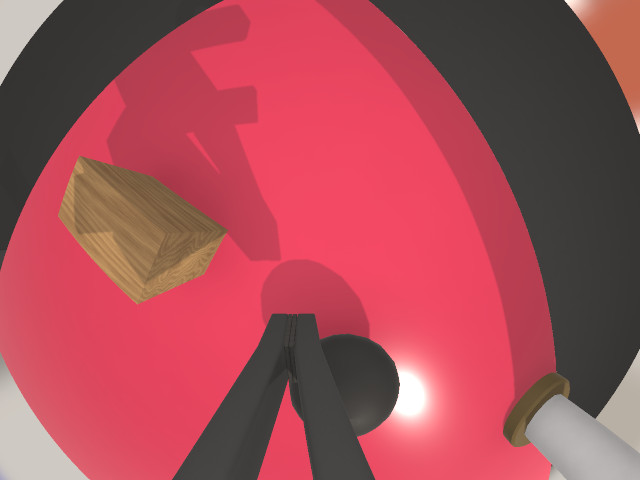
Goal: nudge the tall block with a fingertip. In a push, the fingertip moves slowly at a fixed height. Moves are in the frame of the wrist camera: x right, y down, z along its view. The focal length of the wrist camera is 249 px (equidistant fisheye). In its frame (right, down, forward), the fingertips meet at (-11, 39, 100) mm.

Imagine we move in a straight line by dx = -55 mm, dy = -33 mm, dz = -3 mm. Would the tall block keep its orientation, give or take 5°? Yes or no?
Yes

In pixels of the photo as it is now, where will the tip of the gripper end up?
(172, 254)

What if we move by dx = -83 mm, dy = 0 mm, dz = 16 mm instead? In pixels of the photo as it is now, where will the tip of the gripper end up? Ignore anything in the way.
(154, 308)

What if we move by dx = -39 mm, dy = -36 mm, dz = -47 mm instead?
(131, 253)

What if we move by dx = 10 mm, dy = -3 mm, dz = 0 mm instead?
(318, 326)

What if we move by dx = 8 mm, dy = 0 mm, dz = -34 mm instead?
(311, 372)

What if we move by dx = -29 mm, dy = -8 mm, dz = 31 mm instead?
(248, 296)
